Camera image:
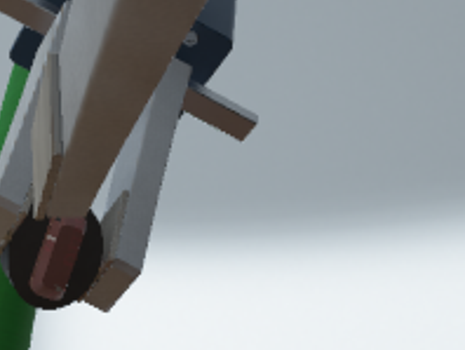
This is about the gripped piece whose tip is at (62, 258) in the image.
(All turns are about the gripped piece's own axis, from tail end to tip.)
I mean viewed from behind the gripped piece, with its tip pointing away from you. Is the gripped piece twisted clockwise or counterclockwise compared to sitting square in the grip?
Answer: clockwise

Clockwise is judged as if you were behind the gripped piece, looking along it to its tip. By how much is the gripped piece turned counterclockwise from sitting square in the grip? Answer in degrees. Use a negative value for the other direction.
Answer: -9

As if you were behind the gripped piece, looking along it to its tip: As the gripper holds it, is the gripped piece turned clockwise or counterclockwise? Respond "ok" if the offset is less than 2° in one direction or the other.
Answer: clockwise
